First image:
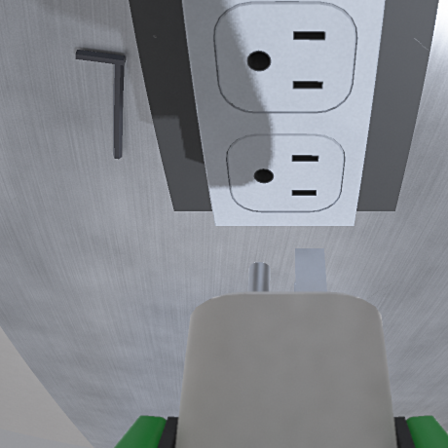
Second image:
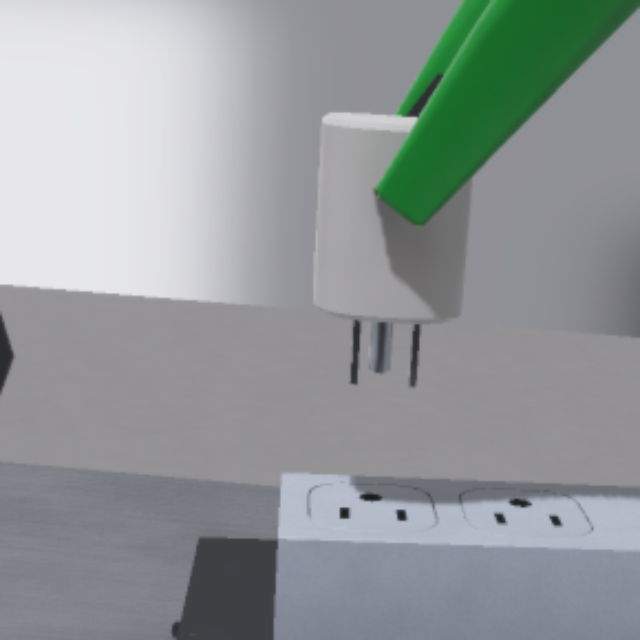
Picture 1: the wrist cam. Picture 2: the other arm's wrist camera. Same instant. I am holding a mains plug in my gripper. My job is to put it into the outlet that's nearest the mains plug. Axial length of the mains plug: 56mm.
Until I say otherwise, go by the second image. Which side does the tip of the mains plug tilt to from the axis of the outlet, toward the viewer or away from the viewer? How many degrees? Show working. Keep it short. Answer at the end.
If it were straight, the mains plug would be seen about 76° from end-on
It's seen about 76° from end-on
Its back end leans 76 - 76 = 0°
=> 0°
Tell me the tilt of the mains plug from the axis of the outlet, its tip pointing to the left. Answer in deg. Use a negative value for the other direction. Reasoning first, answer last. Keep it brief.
Tip at (380, 377)
50 mm back along its center line: (396, 149)
If it were straight, that would be at (396, 149)
The difference has a component of 0.0 px to the right
At about 4.73 px/mm, that's 0.0 / 4.73 = 0.0 mm
Its back end leans asin(0.0 / 50) = 0° that way
=> 0
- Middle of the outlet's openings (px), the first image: (285, 176)
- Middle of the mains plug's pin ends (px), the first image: (285, 266)
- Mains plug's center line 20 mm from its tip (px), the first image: (285, 346)
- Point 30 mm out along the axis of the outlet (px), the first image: (285, 266)
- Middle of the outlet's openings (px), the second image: (372, 506)
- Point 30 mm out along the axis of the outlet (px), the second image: (380, 378)
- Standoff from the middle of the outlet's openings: 30.1 mm
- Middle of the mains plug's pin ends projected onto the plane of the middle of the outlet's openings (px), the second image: (372, 506)
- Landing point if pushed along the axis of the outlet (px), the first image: (285, 176)
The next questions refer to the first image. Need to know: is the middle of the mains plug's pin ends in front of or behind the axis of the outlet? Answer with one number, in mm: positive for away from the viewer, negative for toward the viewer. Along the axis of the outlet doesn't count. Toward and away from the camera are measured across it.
0.0
